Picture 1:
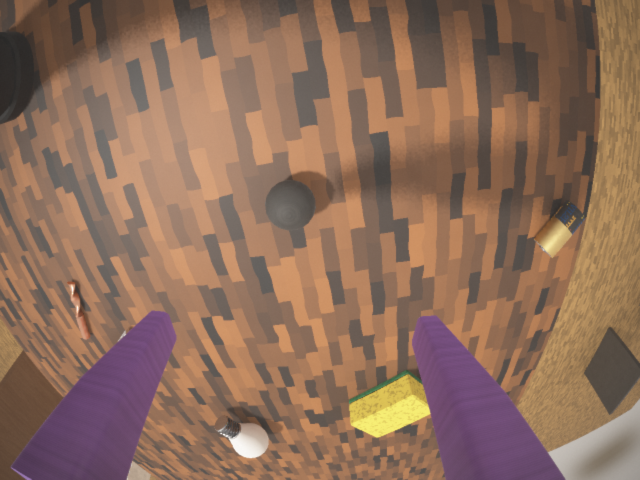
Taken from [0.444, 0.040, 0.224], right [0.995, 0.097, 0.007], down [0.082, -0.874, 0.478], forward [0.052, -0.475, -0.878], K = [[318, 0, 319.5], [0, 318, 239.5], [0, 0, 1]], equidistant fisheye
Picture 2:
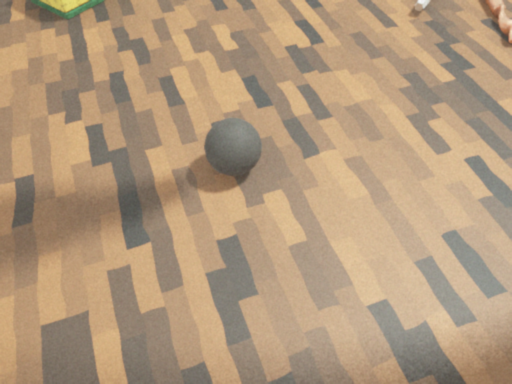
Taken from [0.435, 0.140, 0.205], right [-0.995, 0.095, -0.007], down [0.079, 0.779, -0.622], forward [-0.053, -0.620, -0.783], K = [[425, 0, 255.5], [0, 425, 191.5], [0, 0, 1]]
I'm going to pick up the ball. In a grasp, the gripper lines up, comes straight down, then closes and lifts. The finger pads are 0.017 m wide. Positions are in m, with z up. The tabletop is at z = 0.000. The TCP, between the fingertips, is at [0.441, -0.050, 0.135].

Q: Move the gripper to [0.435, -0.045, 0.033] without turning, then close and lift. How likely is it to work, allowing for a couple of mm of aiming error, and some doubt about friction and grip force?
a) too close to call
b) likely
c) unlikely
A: c

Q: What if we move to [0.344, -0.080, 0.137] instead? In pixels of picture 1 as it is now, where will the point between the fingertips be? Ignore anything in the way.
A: [101, 349]

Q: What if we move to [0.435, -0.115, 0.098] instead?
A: [279, 362]
